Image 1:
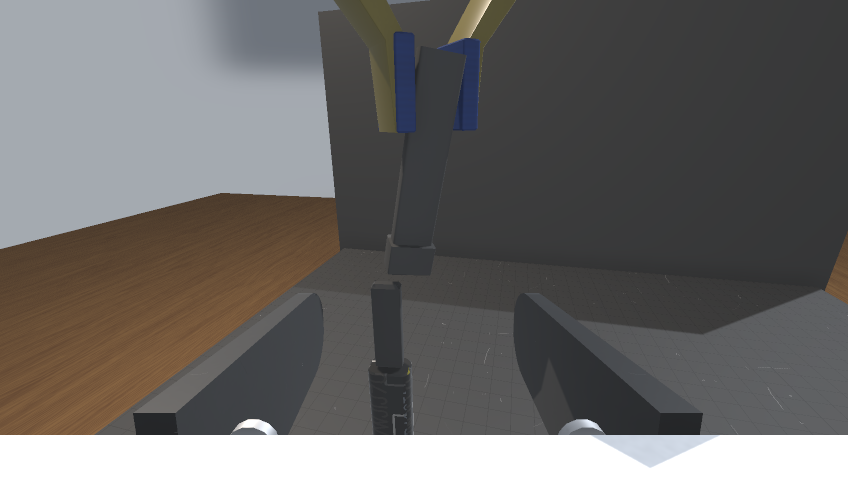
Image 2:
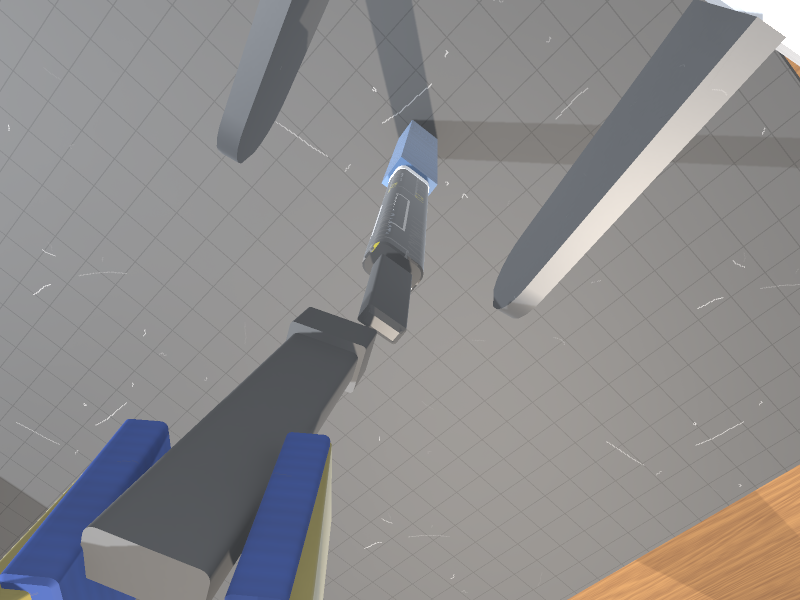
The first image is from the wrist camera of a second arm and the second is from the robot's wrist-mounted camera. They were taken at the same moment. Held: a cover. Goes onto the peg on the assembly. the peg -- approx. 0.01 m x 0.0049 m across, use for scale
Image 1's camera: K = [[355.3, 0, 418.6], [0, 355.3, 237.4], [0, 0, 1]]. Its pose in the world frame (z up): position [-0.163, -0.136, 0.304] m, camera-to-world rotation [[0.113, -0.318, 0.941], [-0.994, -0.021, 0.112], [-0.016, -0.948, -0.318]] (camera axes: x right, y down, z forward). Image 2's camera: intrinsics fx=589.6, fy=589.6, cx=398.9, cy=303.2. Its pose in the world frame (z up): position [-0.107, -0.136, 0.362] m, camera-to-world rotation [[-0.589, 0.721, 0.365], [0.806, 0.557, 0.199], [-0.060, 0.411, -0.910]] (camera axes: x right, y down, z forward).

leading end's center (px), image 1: (406, 268)
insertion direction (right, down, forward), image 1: [0.02, 0.95, 0.32]
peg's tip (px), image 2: (381, 327)
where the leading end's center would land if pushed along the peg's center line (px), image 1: (407, 274)

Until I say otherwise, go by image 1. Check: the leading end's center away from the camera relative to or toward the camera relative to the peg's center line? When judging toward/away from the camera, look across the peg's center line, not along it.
away
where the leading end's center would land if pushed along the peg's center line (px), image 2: (338, 334)

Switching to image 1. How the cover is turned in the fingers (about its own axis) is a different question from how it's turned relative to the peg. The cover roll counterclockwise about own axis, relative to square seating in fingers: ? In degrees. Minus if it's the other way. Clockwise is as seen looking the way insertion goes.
-13
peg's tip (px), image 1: (385, 282)

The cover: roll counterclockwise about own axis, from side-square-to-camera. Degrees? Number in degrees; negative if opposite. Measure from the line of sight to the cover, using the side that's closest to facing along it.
16

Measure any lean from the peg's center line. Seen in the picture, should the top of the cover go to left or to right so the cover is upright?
left

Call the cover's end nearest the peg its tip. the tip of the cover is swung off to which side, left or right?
left

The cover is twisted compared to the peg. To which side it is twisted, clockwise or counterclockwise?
Counterclockwise

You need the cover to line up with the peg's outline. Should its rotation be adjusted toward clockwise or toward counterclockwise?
It should be adjusted toward clockwise.
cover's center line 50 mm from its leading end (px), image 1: (430, 122)

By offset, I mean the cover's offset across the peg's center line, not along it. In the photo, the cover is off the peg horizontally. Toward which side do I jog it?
The left side

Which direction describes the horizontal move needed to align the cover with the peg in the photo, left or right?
Left

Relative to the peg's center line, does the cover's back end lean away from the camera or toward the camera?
toward
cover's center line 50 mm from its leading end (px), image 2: (230, 467)
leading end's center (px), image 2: (336, 339)
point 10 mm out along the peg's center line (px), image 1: (384, 255)
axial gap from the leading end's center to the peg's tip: 2 mm

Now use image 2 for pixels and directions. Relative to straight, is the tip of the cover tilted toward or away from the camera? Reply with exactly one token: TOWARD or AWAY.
AWAY
